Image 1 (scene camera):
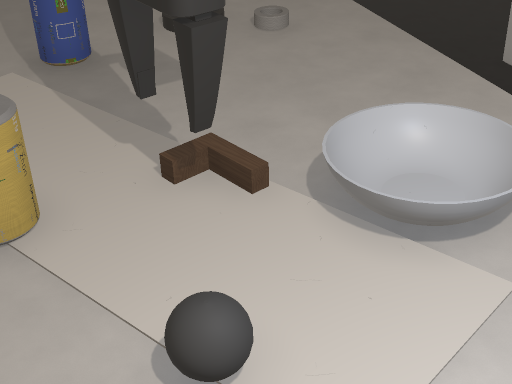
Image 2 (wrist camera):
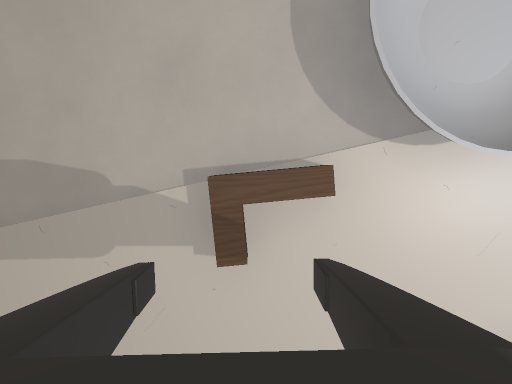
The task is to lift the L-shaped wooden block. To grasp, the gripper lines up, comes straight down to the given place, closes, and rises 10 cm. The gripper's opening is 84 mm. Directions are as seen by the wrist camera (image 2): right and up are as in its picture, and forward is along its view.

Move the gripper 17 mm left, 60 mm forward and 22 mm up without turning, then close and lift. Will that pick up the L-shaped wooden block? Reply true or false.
true

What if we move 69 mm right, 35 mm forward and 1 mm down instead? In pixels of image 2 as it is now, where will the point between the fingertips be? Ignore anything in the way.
(344, 263)

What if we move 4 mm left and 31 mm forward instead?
(231, 262)

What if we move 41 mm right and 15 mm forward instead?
(307, 268)

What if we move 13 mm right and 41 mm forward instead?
(258, 258)

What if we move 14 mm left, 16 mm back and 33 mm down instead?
(202, 353)

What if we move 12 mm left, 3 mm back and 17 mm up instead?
(211, 243)

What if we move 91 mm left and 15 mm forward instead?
(78, 268)
